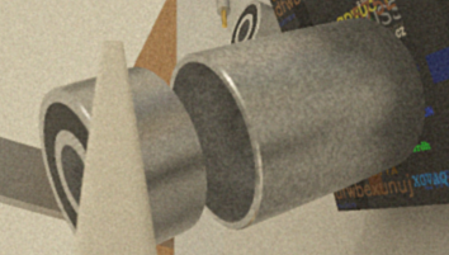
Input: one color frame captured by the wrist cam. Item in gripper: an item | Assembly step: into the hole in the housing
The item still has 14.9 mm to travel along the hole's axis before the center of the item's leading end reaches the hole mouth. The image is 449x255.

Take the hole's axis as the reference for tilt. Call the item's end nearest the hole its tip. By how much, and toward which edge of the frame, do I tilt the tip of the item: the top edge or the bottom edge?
3° toward the bottom edge

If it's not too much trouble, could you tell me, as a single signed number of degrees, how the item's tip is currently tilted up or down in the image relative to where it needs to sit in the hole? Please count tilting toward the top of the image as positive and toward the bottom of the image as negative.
+3°
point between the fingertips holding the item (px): (112, 149)
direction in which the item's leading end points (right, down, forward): [0.86, -0.29, 0.41]
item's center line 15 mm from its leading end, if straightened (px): (88, 170)
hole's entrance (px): (208, 143)
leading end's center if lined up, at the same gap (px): (151, 160)
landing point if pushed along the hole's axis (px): (210, 133)

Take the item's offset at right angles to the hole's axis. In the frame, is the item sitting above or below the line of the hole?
Above

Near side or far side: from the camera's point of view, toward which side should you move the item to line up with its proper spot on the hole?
Far side

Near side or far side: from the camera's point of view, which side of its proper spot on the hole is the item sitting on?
Near side
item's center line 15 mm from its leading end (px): (92, 172)
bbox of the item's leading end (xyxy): [108, 66, 206, 231]

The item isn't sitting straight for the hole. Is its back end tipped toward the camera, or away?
Toward

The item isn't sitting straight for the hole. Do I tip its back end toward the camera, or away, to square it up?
Away
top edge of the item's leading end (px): (123, 70)
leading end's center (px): (151, 151)
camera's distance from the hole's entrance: 12.4 cm
